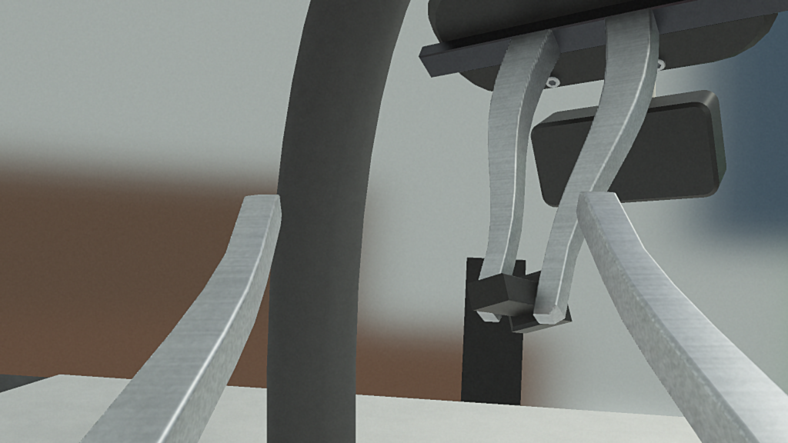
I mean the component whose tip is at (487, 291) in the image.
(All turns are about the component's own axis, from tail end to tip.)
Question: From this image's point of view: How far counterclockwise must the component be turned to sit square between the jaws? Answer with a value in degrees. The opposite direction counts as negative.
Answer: -16
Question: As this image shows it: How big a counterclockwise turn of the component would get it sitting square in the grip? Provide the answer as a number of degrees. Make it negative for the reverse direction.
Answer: -16
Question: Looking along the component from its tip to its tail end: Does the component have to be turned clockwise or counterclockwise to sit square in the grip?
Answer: Clockwise
